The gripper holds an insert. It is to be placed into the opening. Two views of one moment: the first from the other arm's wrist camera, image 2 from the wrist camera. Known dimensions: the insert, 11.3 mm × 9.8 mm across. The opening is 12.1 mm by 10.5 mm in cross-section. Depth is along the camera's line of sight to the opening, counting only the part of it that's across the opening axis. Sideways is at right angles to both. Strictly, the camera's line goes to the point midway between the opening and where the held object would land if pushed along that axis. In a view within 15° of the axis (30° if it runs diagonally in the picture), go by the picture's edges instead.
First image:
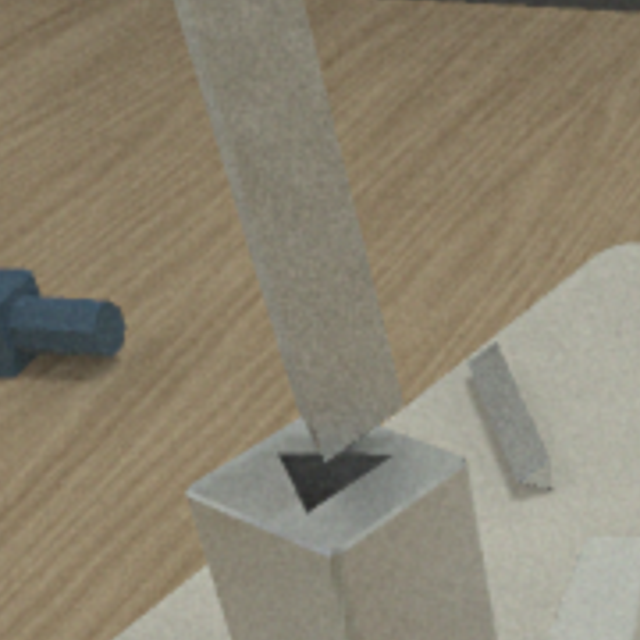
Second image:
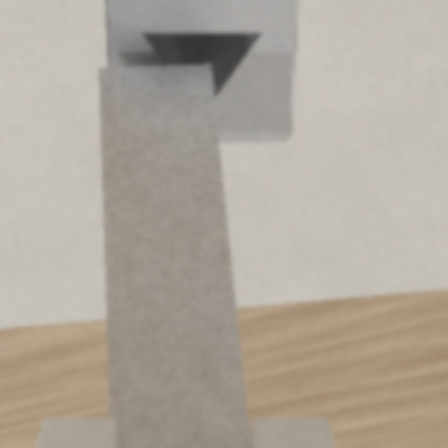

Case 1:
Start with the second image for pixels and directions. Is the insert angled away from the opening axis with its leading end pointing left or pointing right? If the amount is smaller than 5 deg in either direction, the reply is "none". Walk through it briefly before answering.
Leading end at (155, 89)
30 mm back along its center line: (168, 289)
If it were straight, that would be at (151, 289)
The difference has a component of 17.1 px right
At about 11.1 px/mm, that's 17.1 / 11.1 = 1.5 mm
Its rear end leans asin(1.5 / 30) = 3° that way, so its leading end points left
Answer: none

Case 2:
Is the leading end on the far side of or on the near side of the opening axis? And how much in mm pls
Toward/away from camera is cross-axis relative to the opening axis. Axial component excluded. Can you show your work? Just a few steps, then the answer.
The second image: leading end at (155, 89), opening at (201, 62)
The first image: leading end at (343, 429), opening at (326, 473)
Let g be the gap along the axis, d the offset away from the second image's camera, and s the offset to the right in the second image
s ≈ -4.7 mm
In the second image it looks 2.7 mm out along the axis: 0.58 g + 0.81 d + 0.02 s = 2.7
In the first image it looks 4.0 mm out along the axis: 0.85 g + 0.42 d - 0.32 s = 4.0
Solving: g = 1.9 mm, d = 2.1 mm
Answer: far side, 2.1 mm

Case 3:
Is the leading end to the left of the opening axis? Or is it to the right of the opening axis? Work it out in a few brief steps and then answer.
Leading end at (155, 89), opening at (201, 62)
Gap along the axis ≈ 2.0 mm
Pushed straight in, it lands at (155, 77)
Its miss has a component of 46.4 px left
Scale that way ≈ 9.81 px/mm
Offset = 46.4 / 9.81 = 4.7 mm
Answer: left

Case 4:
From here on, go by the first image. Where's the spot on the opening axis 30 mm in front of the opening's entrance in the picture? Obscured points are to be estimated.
(258, 191)

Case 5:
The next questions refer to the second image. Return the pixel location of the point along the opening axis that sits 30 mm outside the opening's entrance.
(203, 259)

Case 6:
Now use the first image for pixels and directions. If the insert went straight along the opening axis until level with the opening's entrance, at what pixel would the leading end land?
(347, 445)

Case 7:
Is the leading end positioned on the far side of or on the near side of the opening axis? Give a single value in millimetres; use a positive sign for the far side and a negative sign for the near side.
4.4

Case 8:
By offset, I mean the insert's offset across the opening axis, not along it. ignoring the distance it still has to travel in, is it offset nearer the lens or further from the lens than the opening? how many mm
further from the lens, 4.4 mm
